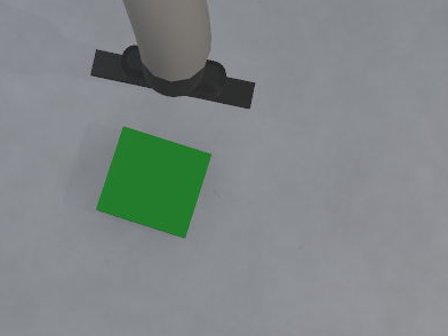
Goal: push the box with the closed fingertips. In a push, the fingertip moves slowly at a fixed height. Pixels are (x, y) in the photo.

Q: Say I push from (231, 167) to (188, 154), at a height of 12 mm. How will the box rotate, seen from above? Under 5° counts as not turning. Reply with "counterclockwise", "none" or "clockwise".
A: counterclockwise

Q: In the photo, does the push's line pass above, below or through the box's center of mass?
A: Above it

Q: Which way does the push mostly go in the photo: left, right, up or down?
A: left
